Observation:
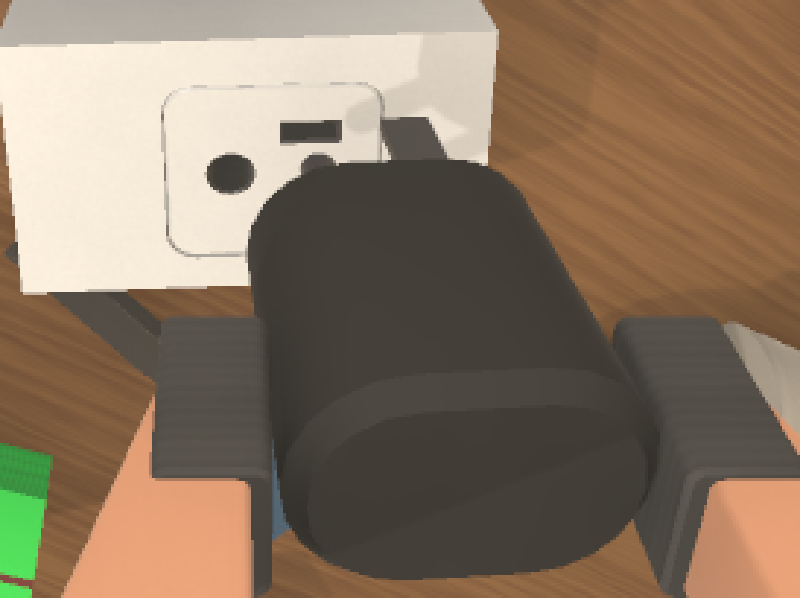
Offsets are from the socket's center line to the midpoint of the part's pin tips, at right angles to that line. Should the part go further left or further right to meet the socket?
left

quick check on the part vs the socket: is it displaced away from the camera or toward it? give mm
toward the camera, 3 mm

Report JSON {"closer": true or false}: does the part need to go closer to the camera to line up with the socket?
{"closer": false}

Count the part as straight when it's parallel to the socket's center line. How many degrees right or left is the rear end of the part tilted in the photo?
2° right.

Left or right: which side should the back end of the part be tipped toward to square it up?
Left
